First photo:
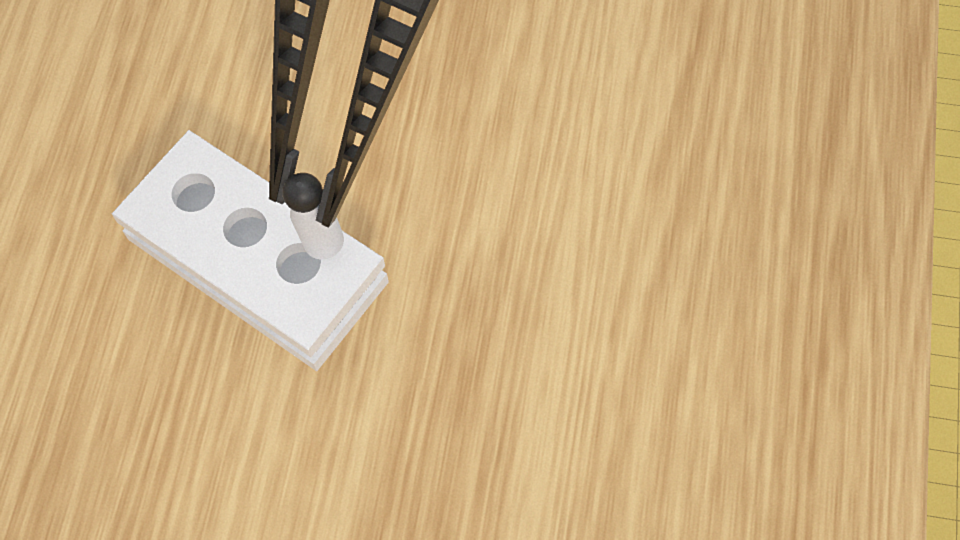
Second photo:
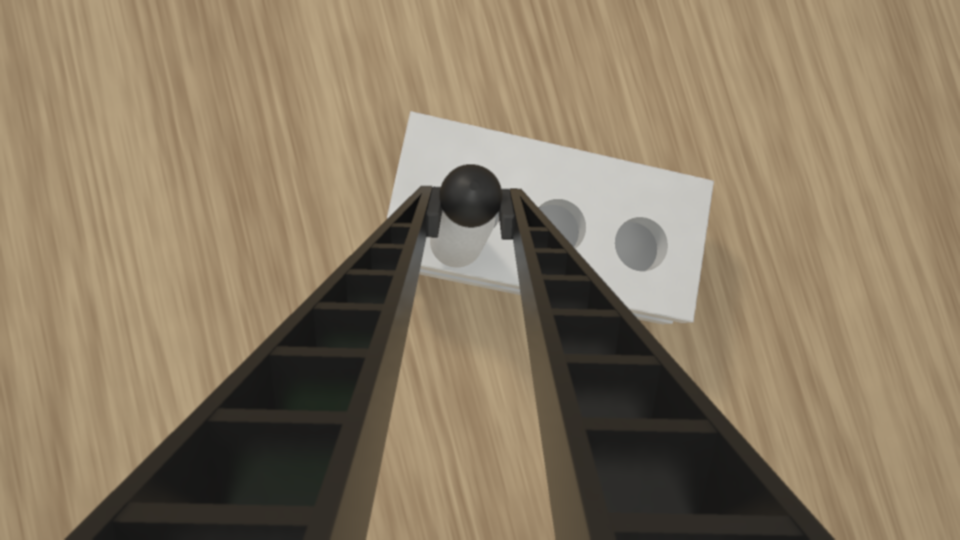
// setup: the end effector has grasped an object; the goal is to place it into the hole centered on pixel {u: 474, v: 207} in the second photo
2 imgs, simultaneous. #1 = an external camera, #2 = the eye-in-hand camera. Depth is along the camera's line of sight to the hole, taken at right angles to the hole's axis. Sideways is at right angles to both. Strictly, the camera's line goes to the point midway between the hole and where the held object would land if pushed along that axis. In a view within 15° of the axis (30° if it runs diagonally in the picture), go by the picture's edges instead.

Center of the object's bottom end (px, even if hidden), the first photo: (323, 240)
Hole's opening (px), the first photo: (298, 263)
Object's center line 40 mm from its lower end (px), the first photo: (303, 194)
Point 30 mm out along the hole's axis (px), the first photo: (284, 225)
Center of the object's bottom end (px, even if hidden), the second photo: (456, 241)
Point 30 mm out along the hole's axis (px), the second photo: (487, 179)
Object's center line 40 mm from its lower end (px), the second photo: (470, 198)
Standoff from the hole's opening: 3 mm
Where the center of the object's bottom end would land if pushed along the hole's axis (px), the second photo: (455, 243)
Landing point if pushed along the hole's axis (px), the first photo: (324, 244)
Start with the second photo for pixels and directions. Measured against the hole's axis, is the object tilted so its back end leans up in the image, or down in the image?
Up
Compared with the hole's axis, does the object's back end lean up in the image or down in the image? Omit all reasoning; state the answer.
Up
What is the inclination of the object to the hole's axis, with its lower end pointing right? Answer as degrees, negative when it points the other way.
0
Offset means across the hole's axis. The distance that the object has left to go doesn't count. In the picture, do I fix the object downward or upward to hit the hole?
Fix it upward in the picture.
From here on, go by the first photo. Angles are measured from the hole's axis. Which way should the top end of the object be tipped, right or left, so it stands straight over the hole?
It should be tipped right.
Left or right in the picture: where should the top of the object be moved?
Right
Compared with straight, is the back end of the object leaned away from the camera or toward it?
Toward the camera
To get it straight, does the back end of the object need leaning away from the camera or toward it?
Away from the camera
